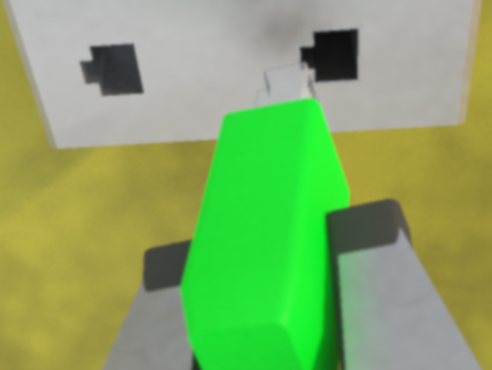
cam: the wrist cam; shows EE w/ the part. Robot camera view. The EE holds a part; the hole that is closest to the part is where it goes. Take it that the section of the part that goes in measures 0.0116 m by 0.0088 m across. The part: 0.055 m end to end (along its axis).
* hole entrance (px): (336, 56)
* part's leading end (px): (295, 95)
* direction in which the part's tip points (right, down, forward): [0.18, -0.52, 0.84]
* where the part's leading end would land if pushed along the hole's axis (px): (292, 58)
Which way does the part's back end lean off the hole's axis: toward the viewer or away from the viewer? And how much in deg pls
toward, 15.8°
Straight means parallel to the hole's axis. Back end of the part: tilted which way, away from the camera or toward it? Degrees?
Toward the camera, 15.8°
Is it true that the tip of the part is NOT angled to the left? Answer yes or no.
yes
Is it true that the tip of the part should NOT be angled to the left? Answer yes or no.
no
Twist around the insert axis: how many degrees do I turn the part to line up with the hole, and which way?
14.8°, clockwise
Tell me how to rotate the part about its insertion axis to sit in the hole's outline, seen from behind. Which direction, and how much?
Clockwise, 14.8 degrees
